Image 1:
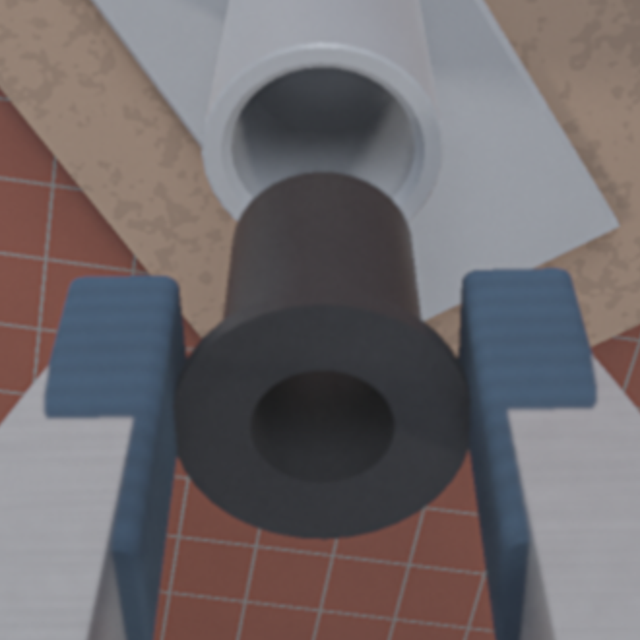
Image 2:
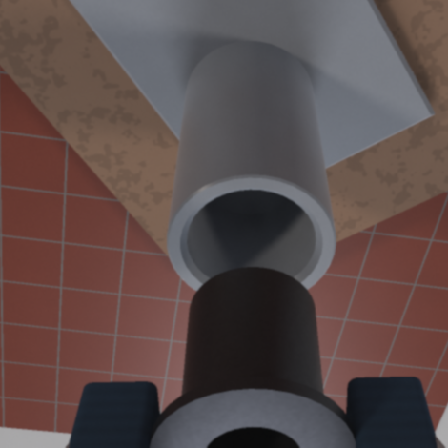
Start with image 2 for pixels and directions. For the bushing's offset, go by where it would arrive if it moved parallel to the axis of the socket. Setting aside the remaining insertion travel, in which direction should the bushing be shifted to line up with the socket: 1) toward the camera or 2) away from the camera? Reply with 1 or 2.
2
